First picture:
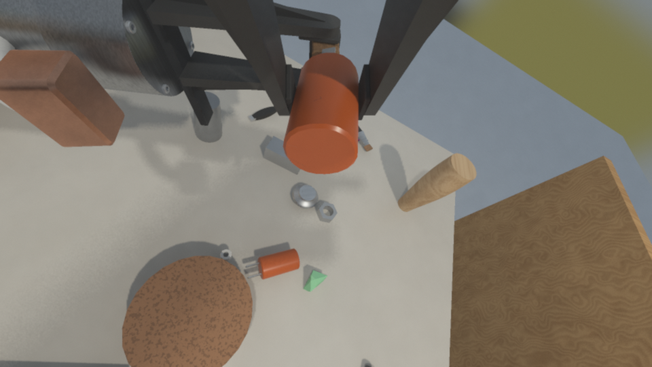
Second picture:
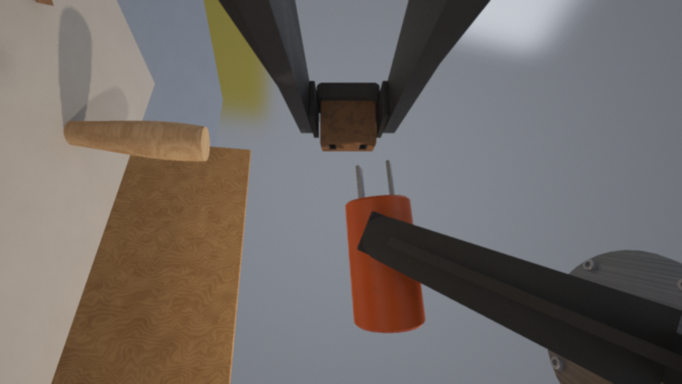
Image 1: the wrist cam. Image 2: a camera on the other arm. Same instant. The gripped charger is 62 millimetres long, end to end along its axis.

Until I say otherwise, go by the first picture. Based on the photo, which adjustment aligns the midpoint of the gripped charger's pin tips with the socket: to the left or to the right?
left
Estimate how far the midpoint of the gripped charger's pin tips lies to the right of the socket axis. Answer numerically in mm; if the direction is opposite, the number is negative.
4
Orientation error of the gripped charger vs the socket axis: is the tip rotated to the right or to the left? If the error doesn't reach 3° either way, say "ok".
right
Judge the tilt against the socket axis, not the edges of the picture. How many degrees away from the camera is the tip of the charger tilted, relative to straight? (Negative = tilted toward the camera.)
5°
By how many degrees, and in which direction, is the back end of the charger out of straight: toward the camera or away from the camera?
5°, toward the camera
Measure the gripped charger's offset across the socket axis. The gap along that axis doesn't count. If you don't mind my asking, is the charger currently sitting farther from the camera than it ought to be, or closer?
closer
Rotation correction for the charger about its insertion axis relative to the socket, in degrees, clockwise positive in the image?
+18
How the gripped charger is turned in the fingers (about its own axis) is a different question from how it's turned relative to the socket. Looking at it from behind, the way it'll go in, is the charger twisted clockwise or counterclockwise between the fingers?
counterclockwise
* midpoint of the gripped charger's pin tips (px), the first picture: (331, 61)
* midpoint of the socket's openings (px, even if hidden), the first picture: (324, 72)
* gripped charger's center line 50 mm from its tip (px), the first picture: (323, 131)
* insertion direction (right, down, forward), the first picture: [-0.02, -0.86, 0.50]
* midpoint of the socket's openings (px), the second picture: (347, 147)
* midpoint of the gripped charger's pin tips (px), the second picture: (373, 164)
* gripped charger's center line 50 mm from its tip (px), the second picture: (386, 288)
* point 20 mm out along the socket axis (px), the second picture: (347, 194)
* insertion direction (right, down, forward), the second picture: [0.00, -0.99, 0.10]
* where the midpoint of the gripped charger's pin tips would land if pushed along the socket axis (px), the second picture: (373, 148)
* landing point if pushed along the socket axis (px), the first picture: (331, 53)
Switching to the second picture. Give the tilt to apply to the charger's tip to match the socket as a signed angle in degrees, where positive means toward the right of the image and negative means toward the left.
+5°
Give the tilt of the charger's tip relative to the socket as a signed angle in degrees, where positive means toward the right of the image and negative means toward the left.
-5°
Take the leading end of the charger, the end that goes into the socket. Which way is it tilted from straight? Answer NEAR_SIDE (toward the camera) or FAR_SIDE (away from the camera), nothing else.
FAR_SIDE
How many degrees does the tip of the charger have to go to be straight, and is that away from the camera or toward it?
6°, toward the camera
